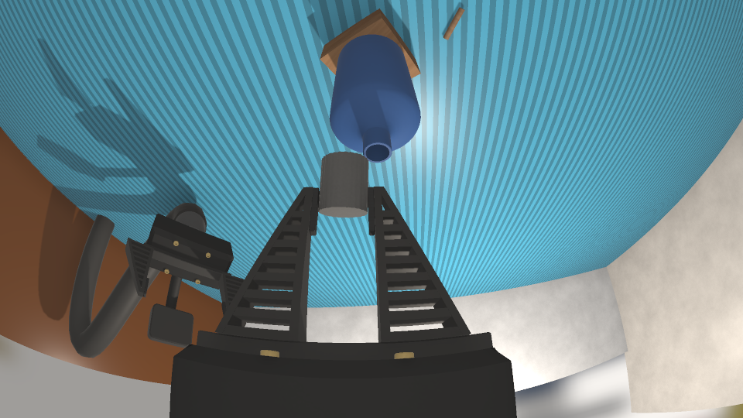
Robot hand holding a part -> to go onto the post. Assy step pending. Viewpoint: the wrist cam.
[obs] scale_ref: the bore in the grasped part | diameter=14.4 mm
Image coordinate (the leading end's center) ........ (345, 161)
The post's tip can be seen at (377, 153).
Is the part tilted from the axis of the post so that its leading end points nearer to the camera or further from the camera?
Nearer

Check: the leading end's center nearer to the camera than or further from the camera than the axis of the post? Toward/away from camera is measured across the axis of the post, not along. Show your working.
Leading end at (345, 161), post at (377, 153)
Gap along the axis ≈ 3.7 mm
Pushed straight on, it lands at (345, 155)
Its miss has a component of 1.7 px further from the camera
Scale that way ≈ 1.64 px/mm
Offset = 1.7 / 1.64 = 1.0 mm
Answer: Further
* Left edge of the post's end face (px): (362, 153)
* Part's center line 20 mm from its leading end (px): (343, 207)
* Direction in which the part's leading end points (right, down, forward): [0.01, -0.97, 0.23]
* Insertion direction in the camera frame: [-0.03, -0.83, 0.56]
